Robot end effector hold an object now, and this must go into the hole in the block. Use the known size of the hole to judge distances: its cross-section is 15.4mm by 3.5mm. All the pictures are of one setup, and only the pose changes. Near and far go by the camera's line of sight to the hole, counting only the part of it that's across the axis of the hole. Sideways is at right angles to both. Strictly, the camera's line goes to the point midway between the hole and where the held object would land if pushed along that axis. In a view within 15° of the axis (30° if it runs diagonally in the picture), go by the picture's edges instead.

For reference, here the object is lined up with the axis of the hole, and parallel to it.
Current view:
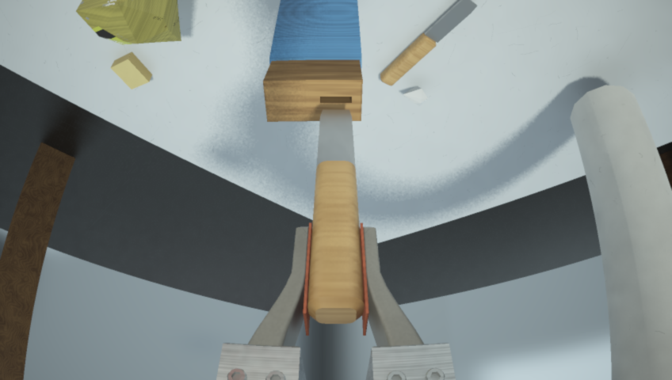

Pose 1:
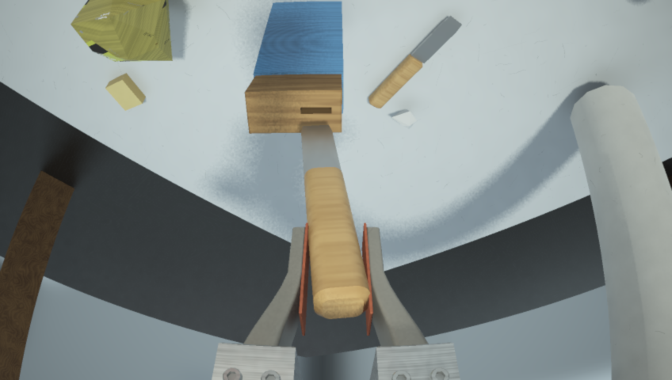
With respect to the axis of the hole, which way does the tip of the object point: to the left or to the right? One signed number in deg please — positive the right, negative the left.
-6.0
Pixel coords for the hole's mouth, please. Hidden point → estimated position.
(316, 110)
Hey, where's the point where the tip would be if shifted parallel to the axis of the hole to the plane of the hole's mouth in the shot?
(316, 117)
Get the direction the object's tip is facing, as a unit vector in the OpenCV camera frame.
[-0.11, -0.55, 0.83]

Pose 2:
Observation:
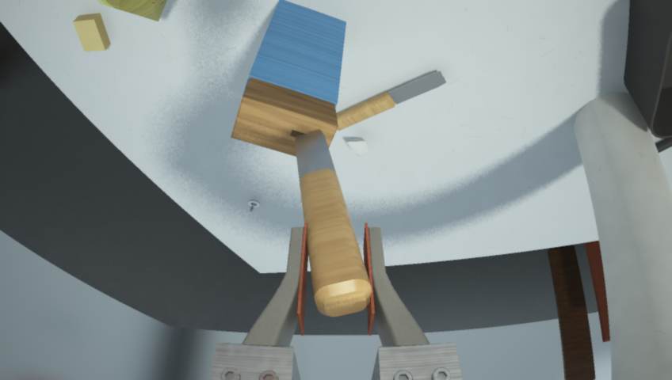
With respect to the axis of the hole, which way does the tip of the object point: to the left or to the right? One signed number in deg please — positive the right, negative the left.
-4.5
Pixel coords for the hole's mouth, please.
(306, 137)
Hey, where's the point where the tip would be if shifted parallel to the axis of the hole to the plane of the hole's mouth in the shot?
(308, 131)
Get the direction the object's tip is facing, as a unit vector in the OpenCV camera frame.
[-0.14, -0.51, 0.85]

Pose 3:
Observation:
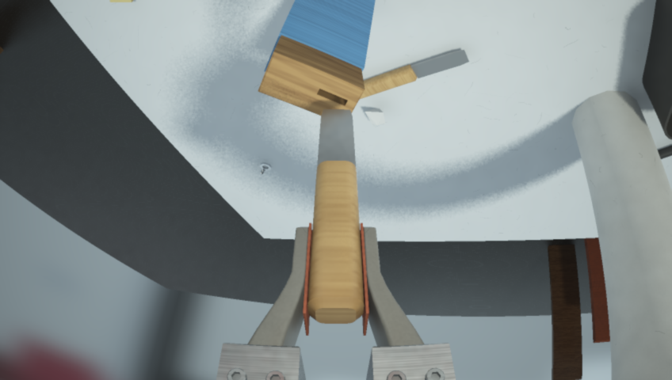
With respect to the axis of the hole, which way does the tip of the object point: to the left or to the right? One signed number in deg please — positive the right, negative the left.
0.2
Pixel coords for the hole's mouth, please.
(332, 97)
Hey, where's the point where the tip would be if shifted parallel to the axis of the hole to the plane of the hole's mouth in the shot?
(336, 97)
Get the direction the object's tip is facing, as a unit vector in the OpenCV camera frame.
[0.00, -0.64, 0.77]

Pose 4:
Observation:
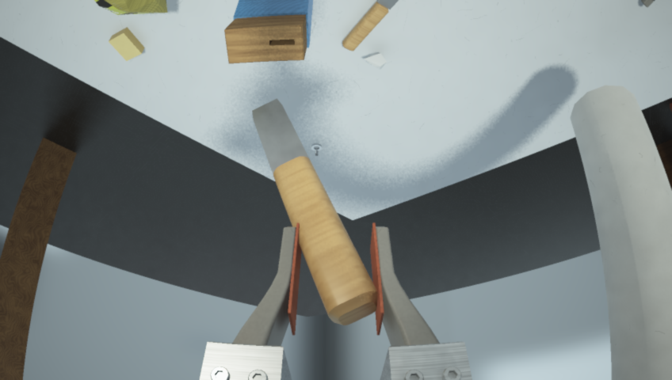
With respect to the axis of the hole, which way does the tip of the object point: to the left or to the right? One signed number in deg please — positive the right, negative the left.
-20.7
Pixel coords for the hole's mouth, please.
(281, 42)
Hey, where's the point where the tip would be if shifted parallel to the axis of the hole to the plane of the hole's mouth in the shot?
(283, 53)
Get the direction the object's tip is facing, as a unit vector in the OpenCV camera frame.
[-0.35, -0.66, 0.67]

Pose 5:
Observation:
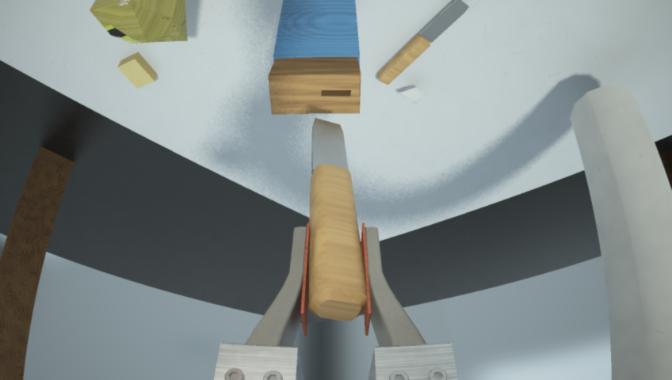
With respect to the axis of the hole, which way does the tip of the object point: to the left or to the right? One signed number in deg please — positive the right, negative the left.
-2.1
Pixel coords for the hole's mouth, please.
(336, 93)
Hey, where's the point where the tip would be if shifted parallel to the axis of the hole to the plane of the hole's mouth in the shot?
(327, 98)
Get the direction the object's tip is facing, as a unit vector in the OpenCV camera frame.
[-0.05, -0.58, 0.81]

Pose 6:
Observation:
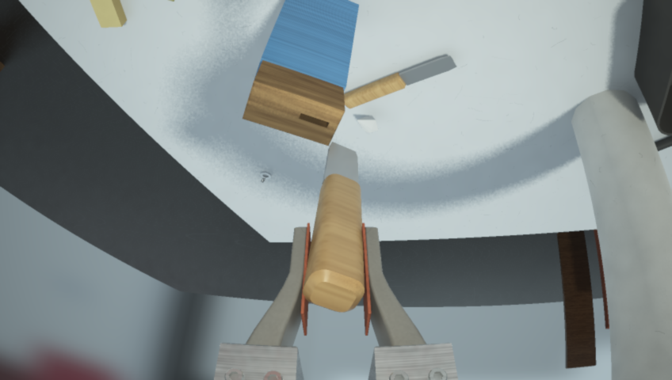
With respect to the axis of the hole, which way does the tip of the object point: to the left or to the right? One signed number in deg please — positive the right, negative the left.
3.2
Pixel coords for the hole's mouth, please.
(314, 120)
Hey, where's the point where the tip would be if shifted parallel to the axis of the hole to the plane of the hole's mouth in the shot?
(342, 130)
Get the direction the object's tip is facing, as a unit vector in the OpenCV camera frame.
[0.04, -0.43, 0.90]

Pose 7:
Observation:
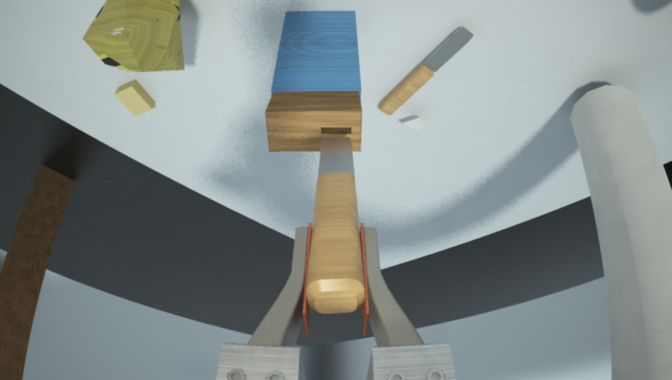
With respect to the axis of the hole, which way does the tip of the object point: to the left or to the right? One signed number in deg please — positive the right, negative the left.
0.2
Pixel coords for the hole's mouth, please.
(336, 130)
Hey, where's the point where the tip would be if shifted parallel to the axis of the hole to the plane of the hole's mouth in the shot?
(336, 130)
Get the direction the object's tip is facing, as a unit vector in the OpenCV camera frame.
[0.00, -0.48, 0.87]
